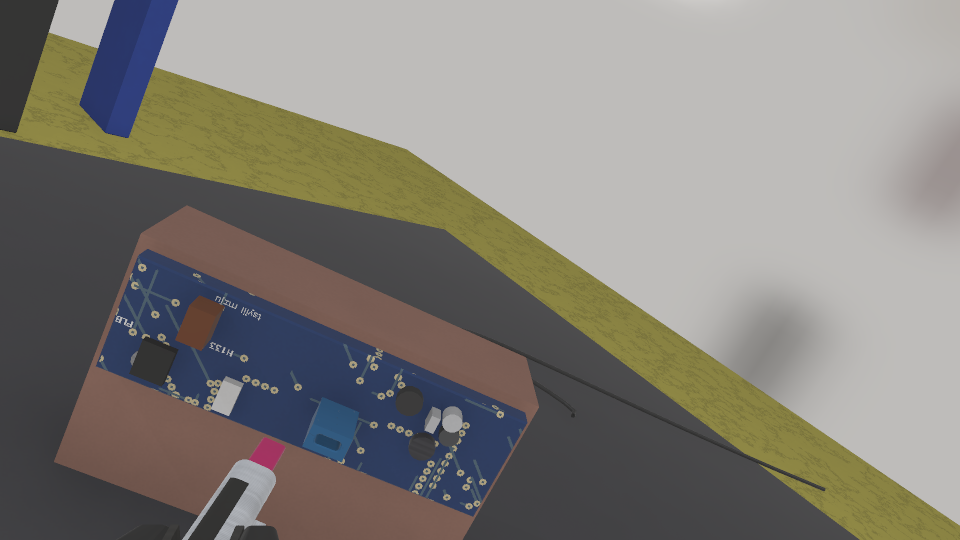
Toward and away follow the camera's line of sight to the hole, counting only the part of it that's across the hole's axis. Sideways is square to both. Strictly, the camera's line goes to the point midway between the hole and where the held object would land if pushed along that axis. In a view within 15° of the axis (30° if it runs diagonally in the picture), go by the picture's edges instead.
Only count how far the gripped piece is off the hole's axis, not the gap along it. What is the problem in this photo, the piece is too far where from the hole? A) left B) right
A
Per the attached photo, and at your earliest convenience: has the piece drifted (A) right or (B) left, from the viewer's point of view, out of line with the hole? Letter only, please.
B
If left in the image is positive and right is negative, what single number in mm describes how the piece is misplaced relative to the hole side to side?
+11 mm
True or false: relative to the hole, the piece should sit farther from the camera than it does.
True
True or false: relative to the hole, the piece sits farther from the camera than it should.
False
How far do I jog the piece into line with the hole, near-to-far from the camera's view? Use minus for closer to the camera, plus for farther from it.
+3 mm
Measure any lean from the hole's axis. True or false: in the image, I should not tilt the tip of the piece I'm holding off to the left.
False
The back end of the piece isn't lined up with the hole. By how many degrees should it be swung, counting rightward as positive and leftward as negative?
+5°
